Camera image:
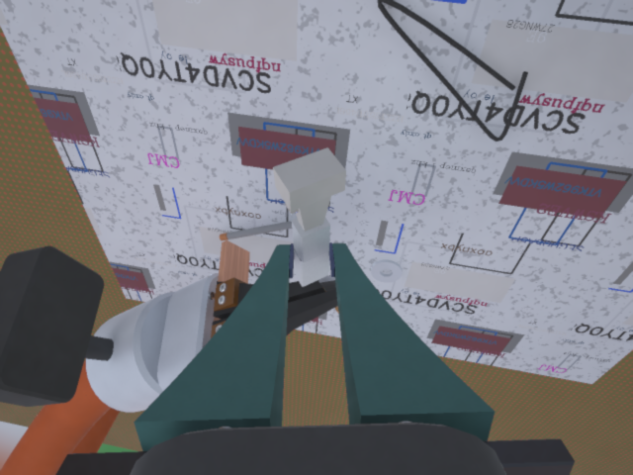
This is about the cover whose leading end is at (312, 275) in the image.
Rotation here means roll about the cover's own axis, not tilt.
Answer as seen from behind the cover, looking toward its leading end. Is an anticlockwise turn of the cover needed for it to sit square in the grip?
No

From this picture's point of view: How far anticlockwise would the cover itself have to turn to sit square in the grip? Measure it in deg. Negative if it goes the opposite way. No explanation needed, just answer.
-26

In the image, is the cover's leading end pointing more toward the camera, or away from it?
Away
